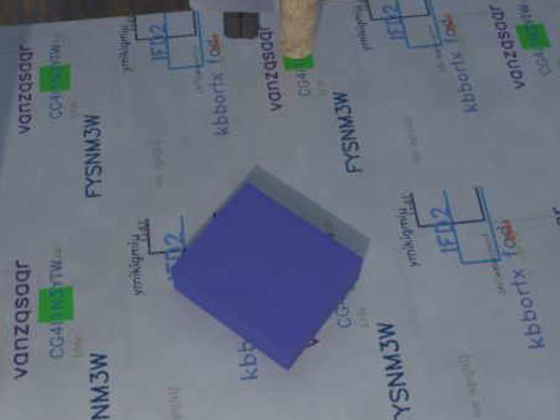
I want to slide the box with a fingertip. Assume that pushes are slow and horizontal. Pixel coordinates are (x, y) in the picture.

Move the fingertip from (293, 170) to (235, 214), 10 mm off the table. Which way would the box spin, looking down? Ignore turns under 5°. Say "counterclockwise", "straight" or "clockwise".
counterclockwise
